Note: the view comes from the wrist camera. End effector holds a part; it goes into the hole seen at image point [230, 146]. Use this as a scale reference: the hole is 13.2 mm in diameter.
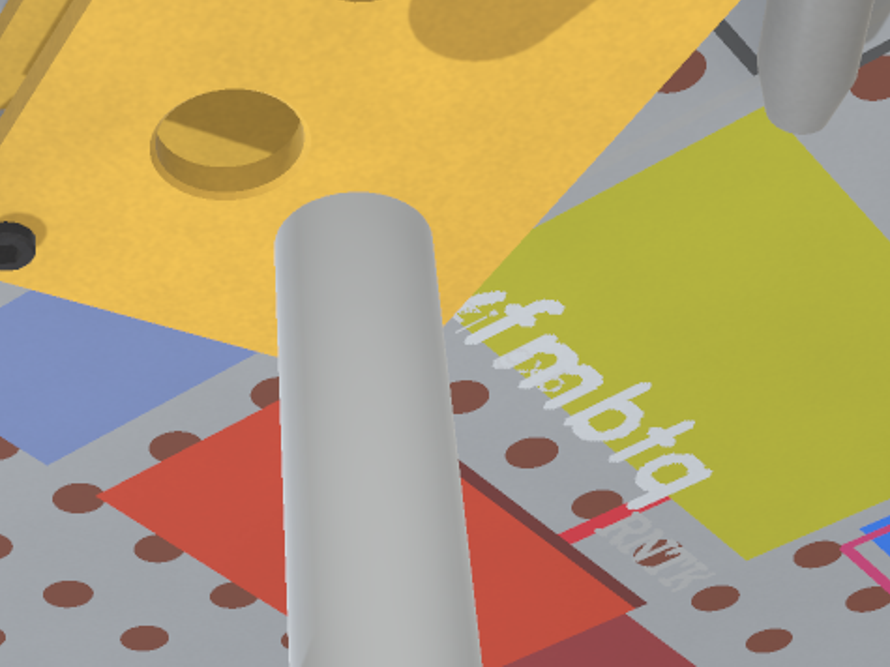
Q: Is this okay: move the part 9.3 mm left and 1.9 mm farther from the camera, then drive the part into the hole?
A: Not yet. Swing the part's rear end 3.2 degrees right, pivoting on its tip. Then make that move, and push it straight in.
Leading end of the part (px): [353, 245]
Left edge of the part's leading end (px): [274, 250]
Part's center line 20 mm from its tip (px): [369, 454]
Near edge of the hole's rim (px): [222, 94]
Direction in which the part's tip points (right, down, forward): [0.00, -0.66, 0.75]
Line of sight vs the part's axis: 49.9 degrees
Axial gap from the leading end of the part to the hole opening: 14.3 mm
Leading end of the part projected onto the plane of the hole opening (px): [334, 118]
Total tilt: 3.2 degrees
